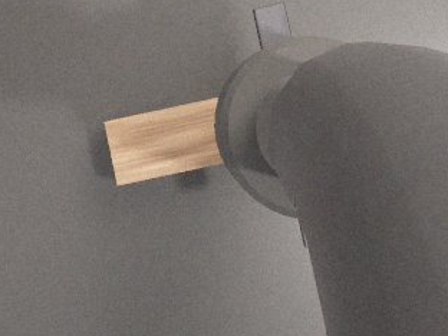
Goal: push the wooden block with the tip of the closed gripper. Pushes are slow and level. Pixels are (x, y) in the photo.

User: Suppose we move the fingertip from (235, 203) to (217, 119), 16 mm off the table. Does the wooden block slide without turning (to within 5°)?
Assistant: No
